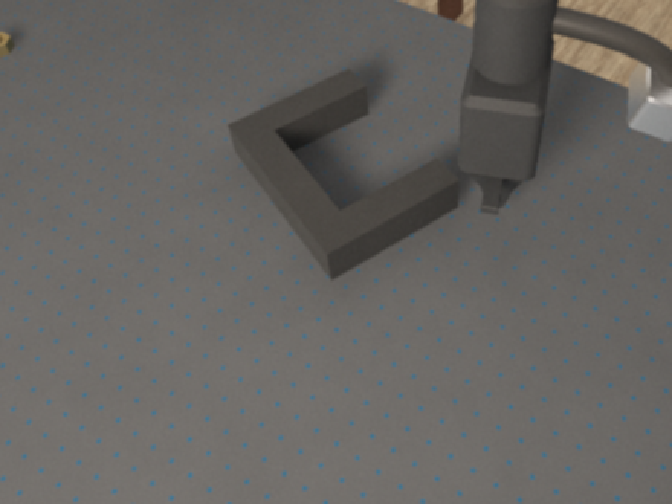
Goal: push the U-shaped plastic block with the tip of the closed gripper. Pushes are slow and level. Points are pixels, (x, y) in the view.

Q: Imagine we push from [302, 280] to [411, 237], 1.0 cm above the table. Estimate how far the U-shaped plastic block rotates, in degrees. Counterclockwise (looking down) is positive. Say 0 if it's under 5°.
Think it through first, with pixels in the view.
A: In the view, it goes mostly right.
The center of mass is at [326, 172]. Projected to the push's height, it's at [327, 177].
The push's line passes below the center of mass.
Pushing right, below the center of mass, turns it counterclockwise.
Answer: 31
